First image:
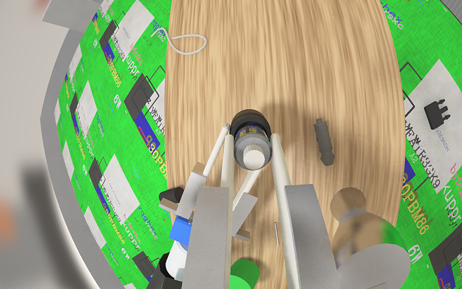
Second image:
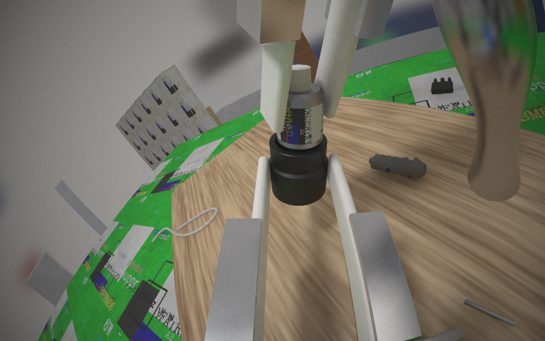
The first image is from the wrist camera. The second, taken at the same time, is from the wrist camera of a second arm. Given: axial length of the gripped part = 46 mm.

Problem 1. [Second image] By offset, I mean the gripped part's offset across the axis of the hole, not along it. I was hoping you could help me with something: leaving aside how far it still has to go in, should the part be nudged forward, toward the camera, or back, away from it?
back
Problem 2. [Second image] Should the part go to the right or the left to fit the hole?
It should go to the left.
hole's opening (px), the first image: [250, 137]
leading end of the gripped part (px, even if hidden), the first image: [251, 140]
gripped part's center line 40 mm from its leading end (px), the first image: [253, 156]
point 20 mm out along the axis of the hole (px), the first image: [252, 144]
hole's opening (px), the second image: [298, 139]
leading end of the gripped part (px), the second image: [299, 139]
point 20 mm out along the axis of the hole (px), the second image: [297, 110]
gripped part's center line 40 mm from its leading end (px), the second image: [298, 77]
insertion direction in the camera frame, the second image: [0.07, 0.79, 0.61]
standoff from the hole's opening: 1 mm
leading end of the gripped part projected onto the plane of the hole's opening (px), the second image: [299, 141]
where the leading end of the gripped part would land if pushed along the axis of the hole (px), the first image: [251, 140]
